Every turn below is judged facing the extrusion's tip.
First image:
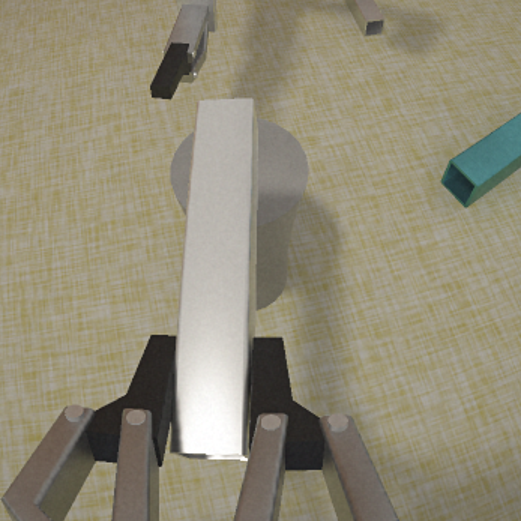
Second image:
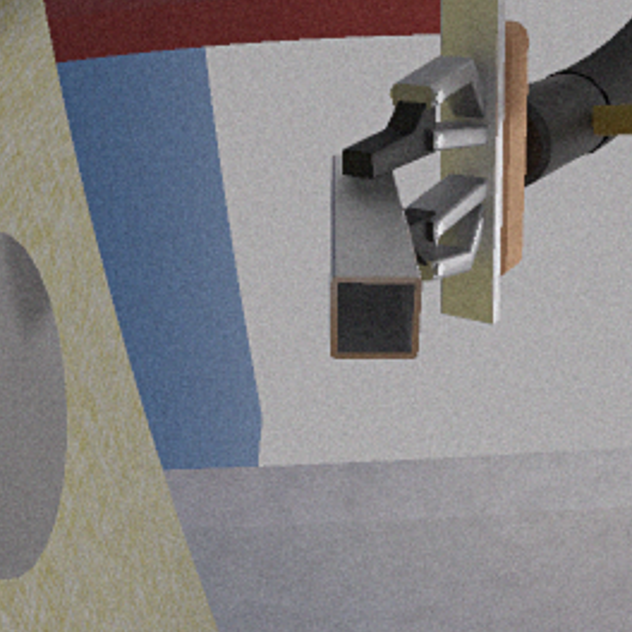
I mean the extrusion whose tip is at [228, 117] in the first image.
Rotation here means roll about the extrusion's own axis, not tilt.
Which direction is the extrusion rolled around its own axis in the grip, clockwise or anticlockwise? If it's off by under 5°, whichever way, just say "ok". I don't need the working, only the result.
ok
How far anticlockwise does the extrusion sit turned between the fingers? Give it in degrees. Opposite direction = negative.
-4
